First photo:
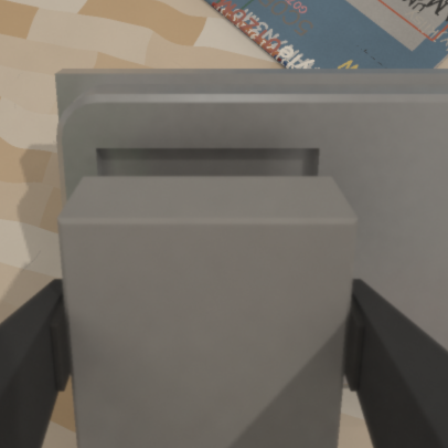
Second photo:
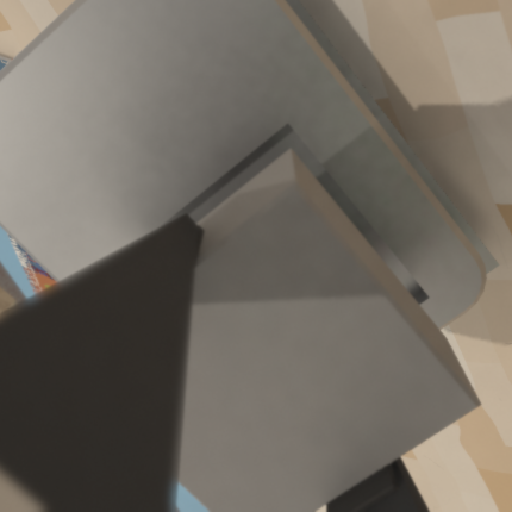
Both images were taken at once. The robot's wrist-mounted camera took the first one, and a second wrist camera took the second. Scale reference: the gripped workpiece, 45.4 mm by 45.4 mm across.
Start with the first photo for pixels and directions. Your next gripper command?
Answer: It's lined up and straight, so push it straight in.

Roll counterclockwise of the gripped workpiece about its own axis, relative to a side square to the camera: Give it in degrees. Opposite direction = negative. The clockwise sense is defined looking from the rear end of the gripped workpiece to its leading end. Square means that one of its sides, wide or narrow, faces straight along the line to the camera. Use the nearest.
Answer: 0.1
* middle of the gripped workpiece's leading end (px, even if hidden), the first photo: [207, 285]
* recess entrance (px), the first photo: [207, 250]
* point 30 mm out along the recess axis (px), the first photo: [207, 322]
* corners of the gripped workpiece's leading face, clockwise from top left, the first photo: [88, 178], [326, 178], [313, 380], [101, 379]
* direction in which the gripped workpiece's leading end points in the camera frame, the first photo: [0.00, -0.33, 0.94]
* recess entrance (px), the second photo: [270, 283]
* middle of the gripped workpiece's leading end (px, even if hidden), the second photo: [270, 320]
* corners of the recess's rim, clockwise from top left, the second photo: [108, 268], [288, 122], [429, 297], [255, 419]
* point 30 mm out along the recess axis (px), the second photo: [271, 359]
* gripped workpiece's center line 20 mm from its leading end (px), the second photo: [271, 381]
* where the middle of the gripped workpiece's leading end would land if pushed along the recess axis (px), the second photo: [270, 283]
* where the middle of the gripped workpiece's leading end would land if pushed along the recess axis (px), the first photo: [207, 250]

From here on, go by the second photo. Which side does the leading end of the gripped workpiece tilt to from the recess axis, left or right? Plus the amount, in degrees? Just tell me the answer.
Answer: 0.0 degrees
